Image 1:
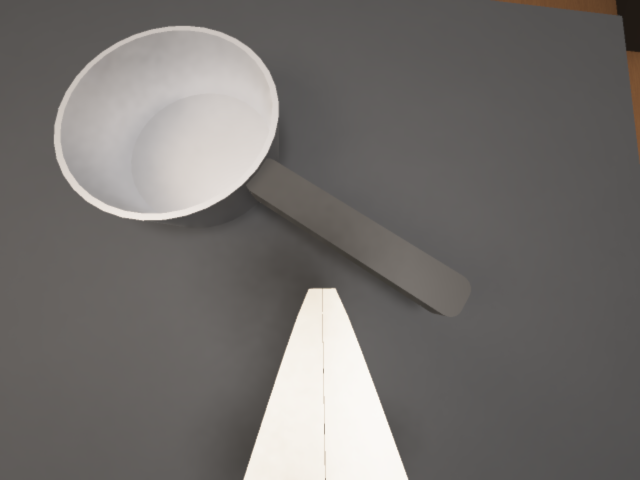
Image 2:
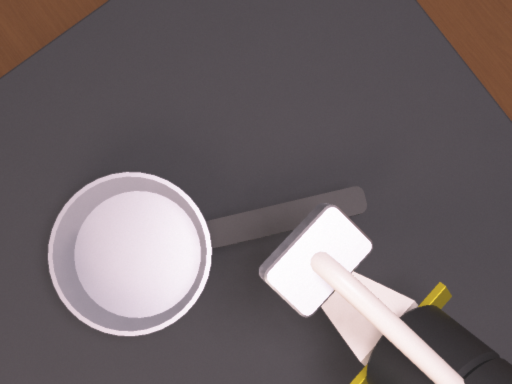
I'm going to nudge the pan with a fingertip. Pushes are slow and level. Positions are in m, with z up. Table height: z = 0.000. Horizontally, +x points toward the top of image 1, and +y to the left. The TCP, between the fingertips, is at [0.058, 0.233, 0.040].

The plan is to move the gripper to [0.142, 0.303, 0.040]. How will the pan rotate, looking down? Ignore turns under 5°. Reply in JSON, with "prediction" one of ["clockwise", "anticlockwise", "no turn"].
{"prediction": "no turn"}

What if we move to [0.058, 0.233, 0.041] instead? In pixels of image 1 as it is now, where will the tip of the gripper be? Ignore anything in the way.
[322, 295]

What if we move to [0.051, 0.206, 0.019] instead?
[369, 306]
